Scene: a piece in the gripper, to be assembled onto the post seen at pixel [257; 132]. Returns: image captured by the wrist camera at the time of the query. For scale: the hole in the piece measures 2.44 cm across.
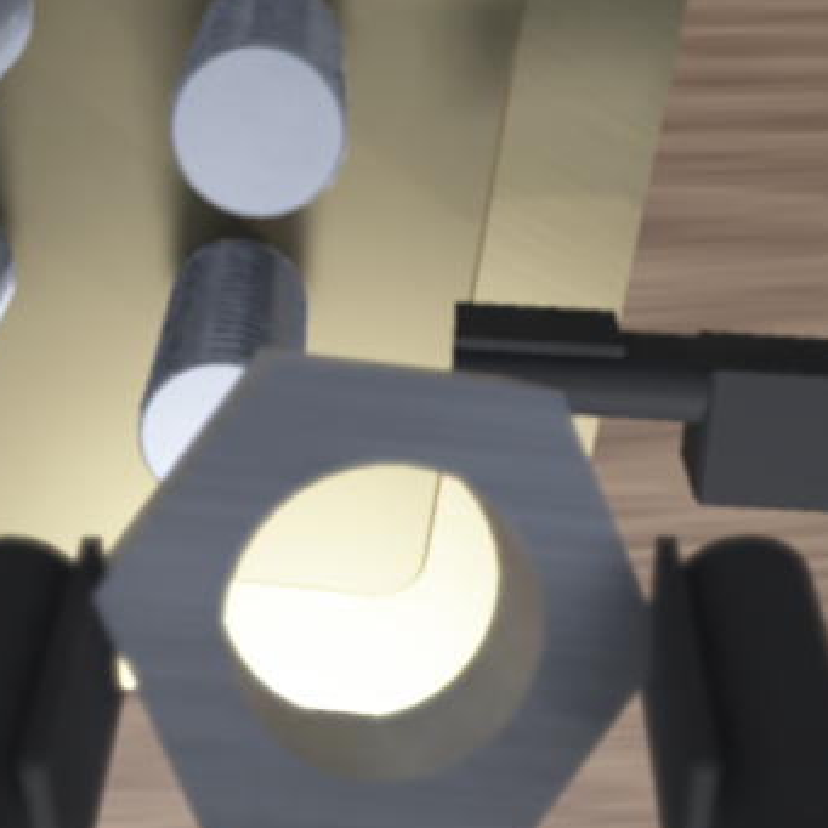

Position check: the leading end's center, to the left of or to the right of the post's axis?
right
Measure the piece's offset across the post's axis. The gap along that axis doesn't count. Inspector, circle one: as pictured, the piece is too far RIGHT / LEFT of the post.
Right
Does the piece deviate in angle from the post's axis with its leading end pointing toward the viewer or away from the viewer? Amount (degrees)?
18° away
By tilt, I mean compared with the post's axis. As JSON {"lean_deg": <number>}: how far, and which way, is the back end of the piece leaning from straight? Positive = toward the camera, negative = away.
{"lean_deg": 18}
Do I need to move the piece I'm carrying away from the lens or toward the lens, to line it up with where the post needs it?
I need to move it toward the lens.
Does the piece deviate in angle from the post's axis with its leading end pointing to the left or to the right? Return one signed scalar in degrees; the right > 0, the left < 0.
-4
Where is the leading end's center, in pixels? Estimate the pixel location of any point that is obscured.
(360, 578)
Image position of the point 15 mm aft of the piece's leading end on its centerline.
(380, 611)
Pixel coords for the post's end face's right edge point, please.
(341, 136)
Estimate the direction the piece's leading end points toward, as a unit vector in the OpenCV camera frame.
[-0.15, -0.08, 0.99]
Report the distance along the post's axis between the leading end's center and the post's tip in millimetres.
Unclear from nearly end-on: roughly 78 to 101 mm. A side view would help.
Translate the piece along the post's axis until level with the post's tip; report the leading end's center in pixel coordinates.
(347, 281)
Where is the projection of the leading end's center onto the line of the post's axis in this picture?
(221, 363)
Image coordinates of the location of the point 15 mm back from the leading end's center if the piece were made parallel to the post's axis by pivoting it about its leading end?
(364, 667)
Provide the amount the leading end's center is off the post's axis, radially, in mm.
23.4
